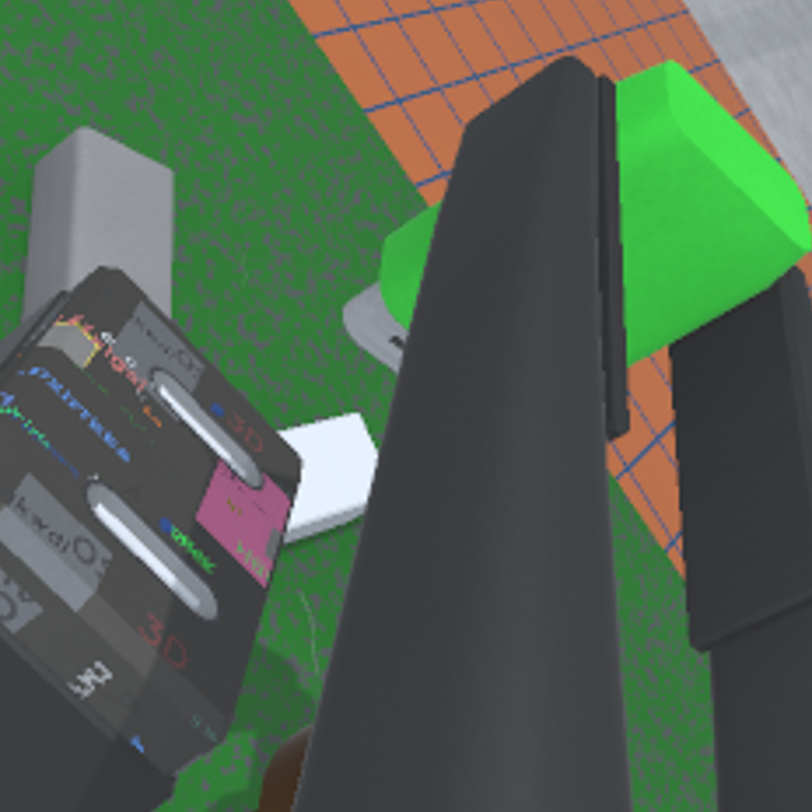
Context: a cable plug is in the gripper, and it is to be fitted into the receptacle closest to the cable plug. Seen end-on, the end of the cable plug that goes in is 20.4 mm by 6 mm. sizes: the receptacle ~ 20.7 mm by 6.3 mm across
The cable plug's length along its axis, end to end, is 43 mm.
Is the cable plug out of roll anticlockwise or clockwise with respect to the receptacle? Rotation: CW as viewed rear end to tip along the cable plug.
anticlockwise
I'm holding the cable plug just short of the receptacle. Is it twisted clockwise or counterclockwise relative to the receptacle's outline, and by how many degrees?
Counterclockwise, 18 degrees.
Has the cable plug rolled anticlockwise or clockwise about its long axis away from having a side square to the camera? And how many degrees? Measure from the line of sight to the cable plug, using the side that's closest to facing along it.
anticlockwise, 36°
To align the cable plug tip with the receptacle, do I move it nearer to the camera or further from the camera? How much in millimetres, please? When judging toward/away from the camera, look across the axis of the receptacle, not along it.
further, 3.2 mm
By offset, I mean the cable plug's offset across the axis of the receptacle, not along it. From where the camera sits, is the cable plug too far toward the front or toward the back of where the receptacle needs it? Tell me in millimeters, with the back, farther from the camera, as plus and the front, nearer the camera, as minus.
-3.2 mm
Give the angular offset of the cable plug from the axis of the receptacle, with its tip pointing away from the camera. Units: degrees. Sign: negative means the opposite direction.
16
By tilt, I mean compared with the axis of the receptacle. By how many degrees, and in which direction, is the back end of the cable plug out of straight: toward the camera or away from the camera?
16°, toward the camera
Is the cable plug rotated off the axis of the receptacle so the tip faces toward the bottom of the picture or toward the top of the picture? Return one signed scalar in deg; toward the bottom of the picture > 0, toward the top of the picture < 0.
-5
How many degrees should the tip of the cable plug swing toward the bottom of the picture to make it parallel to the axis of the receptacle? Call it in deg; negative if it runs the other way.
5
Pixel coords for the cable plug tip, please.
(410, 362)
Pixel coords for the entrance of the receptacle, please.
(153, 551)
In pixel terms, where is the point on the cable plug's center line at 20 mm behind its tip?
(552, 274)
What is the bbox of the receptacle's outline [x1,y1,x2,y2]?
[87, 485, 217, 618]
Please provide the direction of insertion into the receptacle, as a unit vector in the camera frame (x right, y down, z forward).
[-0.78, 0.60, 0.18]
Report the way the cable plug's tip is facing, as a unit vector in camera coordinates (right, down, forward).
[-0.76, 0.47, 0.45]
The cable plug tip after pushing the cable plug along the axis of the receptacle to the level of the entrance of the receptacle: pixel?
(147, 566)
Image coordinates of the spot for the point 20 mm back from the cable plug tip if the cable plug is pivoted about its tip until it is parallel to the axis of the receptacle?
(557, 249)
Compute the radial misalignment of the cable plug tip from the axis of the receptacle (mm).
3.3 mm
